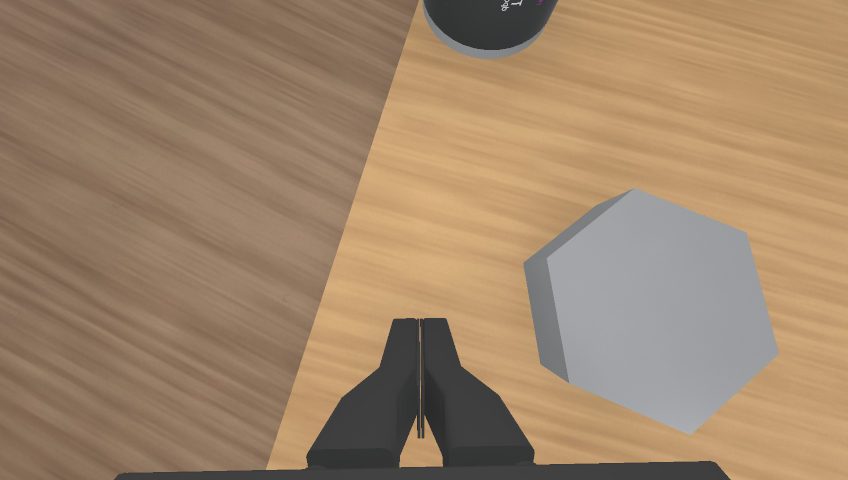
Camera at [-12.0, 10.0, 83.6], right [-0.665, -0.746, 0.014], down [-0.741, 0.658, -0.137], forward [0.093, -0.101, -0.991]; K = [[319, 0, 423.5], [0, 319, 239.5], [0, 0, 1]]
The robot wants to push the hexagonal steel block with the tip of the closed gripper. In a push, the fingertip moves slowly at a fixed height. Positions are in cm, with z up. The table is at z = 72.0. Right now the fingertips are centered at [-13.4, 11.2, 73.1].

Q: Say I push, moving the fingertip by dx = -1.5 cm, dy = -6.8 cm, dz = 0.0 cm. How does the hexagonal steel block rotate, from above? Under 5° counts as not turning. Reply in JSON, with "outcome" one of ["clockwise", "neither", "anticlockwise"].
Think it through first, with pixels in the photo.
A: The push goes from [420, 341] to [601, 236].
In the photo, it goes mostly right.
The center of mass is at [636, 303].
The push's line passes above the center of mass.
Pushing right, above the center of mass, turns it clockwise.
Answer: {"outcome": "clockwise"}
